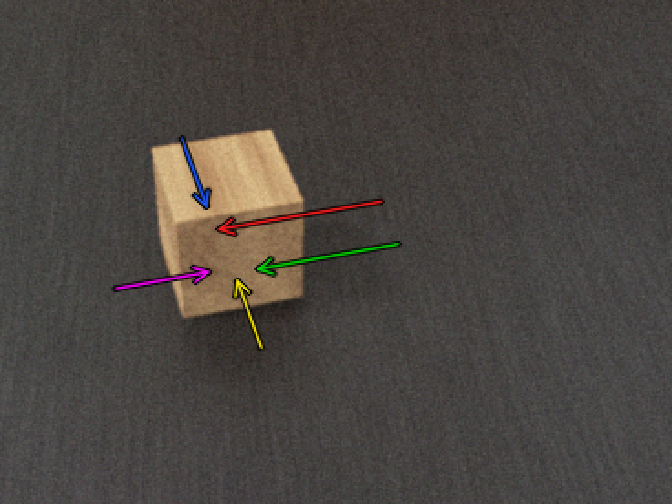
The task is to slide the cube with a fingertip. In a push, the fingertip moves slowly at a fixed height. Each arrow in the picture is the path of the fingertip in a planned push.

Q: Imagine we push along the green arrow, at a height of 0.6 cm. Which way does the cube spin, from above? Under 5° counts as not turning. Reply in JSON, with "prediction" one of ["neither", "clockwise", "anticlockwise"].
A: {"prediction": "clockwise"}
